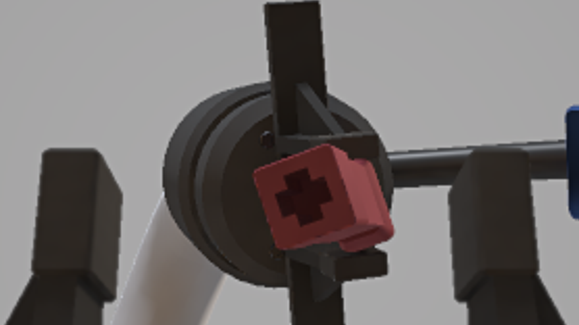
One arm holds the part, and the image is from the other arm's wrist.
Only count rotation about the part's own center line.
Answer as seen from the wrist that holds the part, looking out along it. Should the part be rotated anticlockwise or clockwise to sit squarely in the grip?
anticlockwise
